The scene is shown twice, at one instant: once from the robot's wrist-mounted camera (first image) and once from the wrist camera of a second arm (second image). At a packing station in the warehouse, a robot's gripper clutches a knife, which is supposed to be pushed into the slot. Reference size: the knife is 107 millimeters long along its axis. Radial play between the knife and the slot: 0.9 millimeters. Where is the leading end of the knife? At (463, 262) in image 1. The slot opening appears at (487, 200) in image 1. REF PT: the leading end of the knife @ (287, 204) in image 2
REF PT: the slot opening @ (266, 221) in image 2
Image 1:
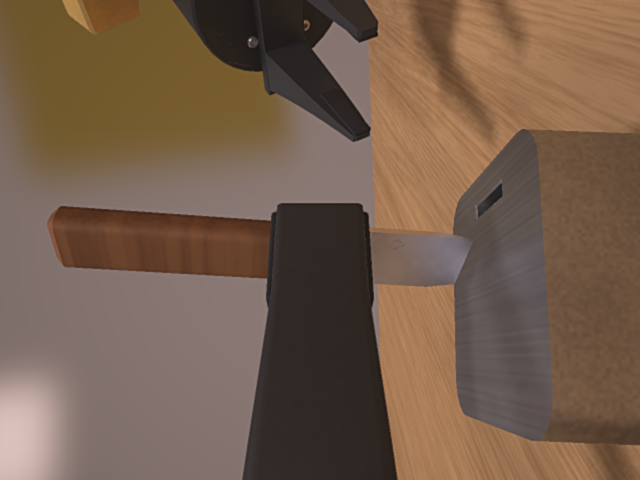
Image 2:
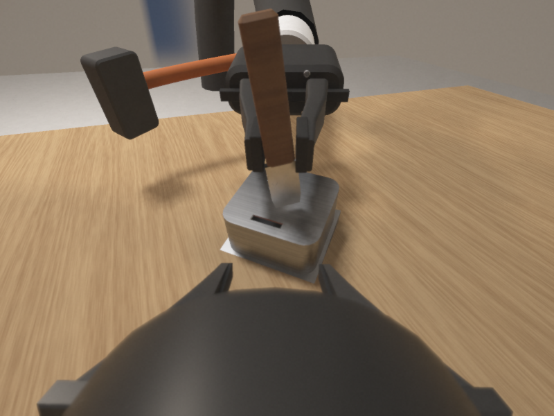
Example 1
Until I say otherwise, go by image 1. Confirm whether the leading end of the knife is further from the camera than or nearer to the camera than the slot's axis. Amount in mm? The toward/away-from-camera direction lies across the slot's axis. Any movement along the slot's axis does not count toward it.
Further, 4.7 mm

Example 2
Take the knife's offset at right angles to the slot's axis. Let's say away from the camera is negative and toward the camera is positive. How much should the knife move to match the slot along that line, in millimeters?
+4.7 mm

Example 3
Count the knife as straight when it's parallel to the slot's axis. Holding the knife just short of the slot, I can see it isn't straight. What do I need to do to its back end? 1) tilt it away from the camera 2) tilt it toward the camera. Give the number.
1

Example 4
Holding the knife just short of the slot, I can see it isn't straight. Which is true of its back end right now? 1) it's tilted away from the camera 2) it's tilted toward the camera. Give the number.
2

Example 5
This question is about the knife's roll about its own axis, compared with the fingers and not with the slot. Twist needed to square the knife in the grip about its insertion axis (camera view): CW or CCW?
CW

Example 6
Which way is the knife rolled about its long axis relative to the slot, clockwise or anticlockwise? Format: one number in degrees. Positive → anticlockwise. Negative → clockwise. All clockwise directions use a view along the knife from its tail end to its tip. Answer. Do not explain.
+34.8

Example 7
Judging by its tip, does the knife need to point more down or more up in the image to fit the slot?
up

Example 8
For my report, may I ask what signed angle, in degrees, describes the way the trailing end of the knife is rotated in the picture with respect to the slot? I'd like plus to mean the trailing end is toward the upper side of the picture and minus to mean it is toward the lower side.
+1.7°
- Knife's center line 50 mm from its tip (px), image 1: (282, 251)
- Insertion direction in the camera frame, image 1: [1.00, 0.04, -0.01]
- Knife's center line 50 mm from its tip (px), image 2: (276, 137)
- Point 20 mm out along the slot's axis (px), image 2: (264, 199)
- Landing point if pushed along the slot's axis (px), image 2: (287, 209)
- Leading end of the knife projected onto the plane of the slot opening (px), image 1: (479, 263)

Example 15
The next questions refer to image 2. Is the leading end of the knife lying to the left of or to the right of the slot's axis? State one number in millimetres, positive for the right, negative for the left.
+14.5

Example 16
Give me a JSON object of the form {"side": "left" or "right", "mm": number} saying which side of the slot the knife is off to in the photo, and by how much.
{"side": "right", "mm": 14.5}

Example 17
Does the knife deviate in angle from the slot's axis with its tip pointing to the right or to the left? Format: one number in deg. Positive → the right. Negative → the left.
+6.3
